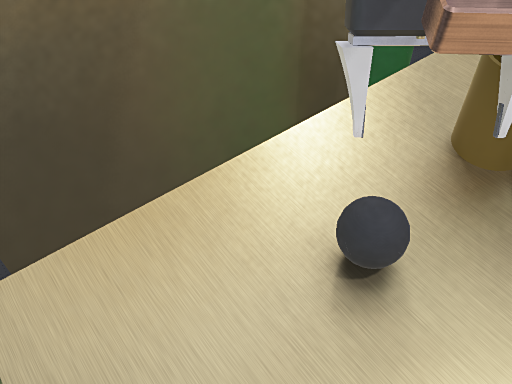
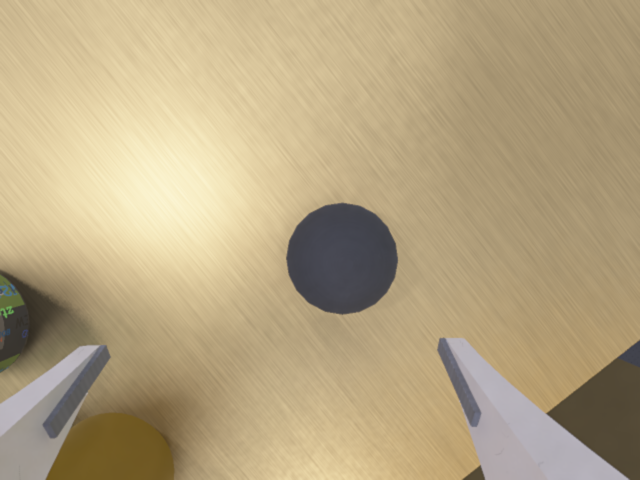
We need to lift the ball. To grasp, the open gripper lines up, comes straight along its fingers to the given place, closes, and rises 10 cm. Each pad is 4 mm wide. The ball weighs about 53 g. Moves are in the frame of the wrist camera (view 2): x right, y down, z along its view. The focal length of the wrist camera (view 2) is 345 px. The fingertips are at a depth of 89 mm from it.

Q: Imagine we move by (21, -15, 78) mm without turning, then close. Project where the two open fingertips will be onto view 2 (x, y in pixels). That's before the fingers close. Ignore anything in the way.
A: (251, 268) and (426, 265)

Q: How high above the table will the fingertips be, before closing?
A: 34 mm

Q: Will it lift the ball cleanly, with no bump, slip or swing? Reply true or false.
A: true

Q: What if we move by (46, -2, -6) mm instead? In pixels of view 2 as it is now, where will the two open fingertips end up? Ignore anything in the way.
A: (288, 352) and (637, 344)

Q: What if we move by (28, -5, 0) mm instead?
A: (217, 329) and (543, 322)

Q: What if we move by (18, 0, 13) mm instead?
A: (197, 336) and (483, 330)

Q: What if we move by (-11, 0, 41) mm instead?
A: (146, 315) and (371, 310)

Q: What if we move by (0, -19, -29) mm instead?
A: (6, 293) and (493, 284)

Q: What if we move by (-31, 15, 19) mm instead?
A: (46, 378) and (319, 372)

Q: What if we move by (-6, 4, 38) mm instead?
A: (155, 326) and (385, 322)
